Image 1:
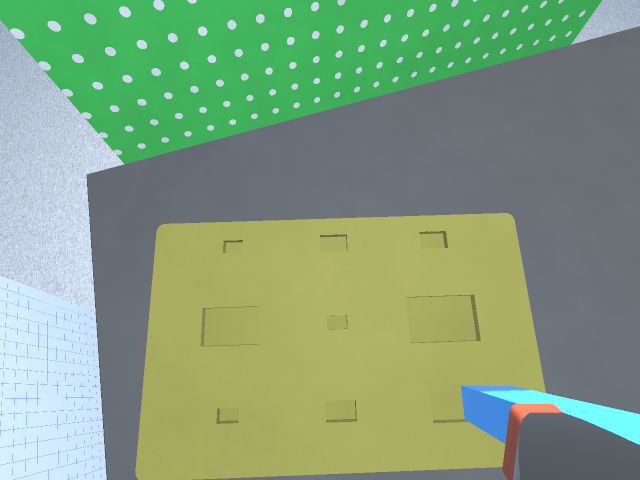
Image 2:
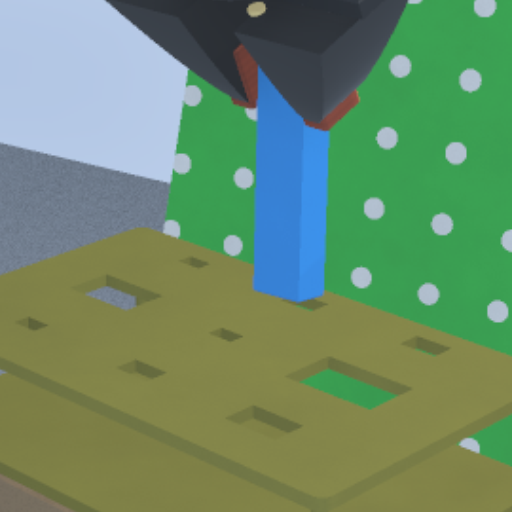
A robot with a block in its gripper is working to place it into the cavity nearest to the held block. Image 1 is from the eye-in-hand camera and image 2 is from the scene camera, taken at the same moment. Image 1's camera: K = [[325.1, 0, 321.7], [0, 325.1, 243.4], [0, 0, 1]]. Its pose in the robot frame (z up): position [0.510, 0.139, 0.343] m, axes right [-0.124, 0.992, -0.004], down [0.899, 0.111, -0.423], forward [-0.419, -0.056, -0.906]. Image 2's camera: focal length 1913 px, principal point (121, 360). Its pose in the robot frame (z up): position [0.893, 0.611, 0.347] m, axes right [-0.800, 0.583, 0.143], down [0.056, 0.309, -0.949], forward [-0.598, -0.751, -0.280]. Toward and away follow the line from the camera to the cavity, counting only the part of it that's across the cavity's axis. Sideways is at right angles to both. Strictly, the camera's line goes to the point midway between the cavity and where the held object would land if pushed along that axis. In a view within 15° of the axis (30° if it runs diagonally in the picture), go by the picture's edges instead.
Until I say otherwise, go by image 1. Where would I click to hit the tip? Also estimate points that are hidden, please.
(488, 402)
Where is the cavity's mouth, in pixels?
(453, 406)
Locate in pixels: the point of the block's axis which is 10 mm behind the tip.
(500, 406)
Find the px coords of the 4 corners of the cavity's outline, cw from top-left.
(430, 392), (472, 391), (477, 421), (433, 423)
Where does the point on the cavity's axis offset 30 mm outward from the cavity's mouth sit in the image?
(484, 426)
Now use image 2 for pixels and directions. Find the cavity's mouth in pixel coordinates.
(264, 422)
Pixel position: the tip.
(288, 293)
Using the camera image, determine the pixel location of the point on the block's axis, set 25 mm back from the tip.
(290, 213)
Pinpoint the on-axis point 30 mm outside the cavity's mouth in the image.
(267, 332)
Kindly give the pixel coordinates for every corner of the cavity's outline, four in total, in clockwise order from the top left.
(224, 418), (253, 405), (303, 425), (275, 439)
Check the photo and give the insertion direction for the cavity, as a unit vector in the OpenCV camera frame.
[0.00, 0.91, 0.42]
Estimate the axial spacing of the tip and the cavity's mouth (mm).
39.2
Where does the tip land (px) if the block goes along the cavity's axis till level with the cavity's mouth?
(283, 409)
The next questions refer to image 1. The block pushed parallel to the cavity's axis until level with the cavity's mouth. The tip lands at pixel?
(447, 382)
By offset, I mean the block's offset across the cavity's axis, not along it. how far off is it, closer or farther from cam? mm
closer, 6.6 mm
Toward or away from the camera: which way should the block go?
Away from the camera
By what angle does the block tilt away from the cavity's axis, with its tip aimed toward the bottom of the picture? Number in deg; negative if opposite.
2
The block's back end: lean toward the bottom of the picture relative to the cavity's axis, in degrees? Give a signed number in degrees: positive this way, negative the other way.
-2
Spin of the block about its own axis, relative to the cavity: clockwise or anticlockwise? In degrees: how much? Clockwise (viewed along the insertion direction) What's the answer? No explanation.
2 degrees clockwise
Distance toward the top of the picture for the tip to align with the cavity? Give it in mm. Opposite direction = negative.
-8.5
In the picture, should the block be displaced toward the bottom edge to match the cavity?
Yes
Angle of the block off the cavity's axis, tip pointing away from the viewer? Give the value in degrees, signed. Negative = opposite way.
7
